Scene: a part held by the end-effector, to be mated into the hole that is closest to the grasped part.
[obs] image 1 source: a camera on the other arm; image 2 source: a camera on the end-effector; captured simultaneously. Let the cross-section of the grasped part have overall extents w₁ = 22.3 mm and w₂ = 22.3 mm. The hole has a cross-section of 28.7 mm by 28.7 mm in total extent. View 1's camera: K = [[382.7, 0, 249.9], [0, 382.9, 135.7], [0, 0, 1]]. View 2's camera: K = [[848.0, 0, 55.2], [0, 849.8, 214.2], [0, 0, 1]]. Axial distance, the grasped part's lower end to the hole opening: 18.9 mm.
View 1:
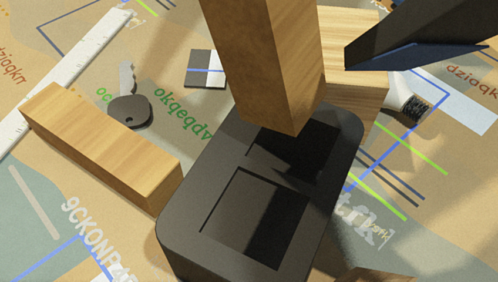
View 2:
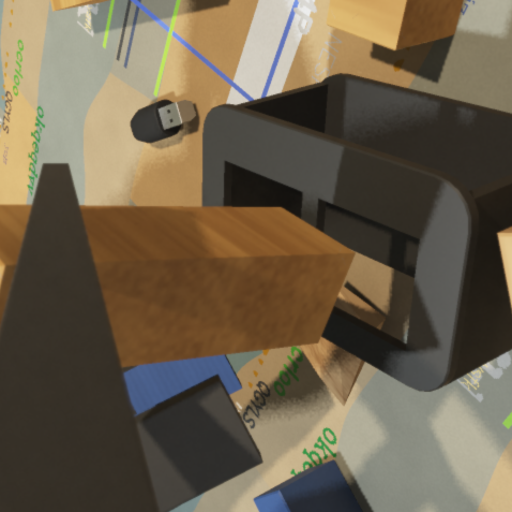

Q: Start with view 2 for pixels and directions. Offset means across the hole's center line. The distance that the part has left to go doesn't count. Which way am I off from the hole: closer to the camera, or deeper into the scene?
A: Closer to the camera.
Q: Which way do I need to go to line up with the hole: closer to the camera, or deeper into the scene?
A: Deeper into the scene.
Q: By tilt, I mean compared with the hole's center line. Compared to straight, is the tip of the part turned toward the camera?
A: No
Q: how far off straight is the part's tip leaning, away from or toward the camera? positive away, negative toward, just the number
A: +11°
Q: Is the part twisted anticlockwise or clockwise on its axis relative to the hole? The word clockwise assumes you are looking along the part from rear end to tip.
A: clockwise
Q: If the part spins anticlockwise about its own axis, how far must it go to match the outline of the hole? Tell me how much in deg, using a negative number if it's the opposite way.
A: +7
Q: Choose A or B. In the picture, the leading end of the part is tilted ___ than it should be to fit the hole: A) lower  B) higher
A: A
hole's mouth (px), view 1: x=294, y=142
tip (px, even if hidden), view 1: x=284, y=107
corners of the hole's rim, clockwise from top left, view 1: x=275, y=104, x=341, y=129, x=315, y=186, x=244, y=155
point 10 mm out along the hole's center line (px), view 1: x=297, y=126
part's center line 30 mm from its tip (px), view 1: x=267, y=34
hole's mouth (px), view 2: x=360, y=272
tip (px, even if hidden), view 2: x=301, y=273
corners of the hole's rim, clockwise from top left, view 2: x=318, y=198, x=419, y=239, x=405, y=351, x=310, y=301
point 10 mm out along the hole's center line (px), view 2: x=330, y=285
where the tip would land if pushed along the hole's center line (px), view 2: x=359, y=250
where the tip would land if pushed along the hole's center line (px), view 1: x=279, y=138
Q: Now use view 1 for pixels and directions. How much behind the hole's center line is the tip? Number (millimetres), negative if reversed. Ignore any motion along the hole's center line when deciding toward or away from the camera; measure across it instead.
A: +1
